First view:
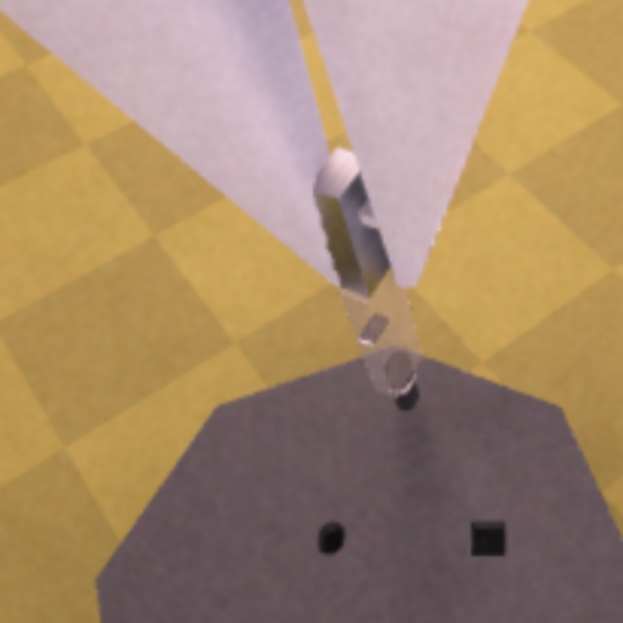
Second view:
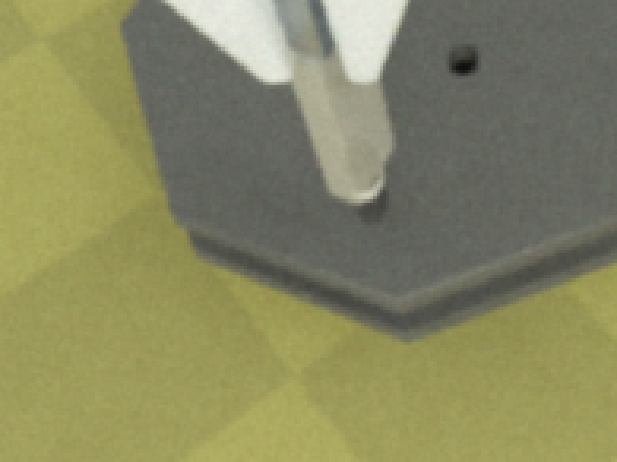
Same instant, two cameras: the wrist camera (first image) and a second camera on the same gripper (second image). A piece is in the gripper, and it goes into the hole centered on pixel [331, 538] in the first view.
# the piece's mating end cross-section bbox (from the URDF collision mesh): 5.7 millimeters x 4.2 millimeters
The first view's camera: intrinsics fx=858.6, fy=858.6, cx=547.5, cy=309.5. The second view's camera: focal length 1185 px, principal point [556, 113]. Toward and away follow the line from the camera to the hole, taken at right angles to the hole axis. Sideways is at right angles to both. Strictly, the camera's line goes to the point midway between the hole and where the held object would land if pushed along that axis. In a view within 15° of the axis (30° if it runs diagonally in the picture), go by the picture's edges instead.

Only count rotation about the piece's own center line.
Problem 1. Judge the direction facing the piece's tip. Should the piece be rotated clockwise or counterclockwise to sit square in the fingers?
Clockwise
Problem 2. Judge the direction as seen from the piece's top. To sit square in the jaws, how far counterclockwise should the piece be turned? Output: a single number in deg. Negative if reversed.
24
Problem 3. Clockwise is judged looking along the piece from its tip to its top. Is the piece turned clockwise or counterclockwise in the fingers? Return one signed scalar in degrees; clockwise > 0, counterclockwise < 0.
-24
